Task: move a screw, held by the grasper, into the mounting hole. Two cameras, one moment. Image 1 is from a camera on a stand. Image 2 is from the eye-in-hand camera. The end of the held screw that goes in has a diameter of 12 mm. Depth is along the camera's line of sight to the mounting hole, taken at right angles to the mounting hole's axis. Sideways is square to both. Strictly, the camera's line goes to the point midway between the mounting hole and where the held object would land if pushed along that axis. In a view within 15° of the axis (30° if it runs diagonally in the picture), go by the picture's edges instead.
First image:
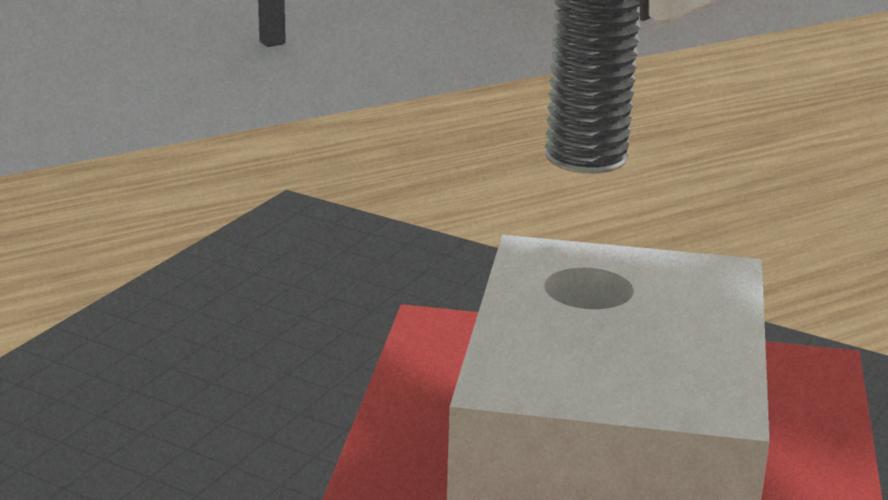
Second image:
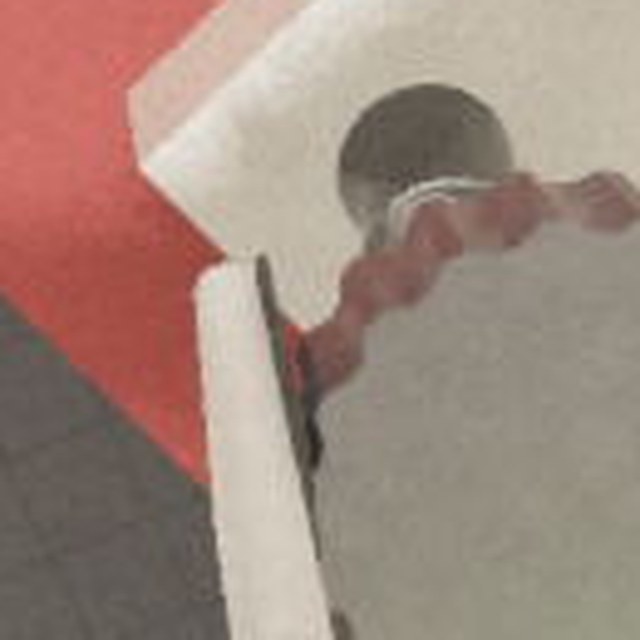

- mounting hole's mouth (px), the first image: (588, 287)
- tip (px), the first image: (586, 158)
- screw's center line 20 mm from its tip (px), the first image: (596, 21)
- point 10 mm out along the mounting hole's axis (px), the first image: (593, 226)
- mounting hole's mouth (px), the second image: (425, 171)
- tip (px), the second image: (446, 261)
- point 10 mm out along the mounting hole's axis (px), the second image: (446, 207)
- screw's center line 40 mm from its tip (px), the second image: (578, 483)
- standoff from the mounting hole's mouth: 0.020 m
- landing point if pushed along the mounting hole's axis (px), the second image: (403, 183)
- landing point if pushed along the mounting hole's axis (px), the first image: (577, 285)

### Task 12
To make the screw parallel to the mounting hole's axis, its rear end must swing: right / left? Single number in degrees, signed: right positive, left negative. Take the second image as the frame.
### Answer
-1

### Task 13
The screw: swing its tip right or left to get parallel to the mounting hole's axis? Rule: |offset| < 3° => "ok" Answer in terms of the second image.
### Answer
ok

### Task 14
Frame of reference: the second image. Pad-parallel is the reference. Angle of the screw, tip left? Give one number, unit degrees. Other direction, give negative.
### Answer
+1

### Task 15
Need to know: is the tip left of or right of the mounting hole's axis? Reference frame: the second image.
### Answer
left
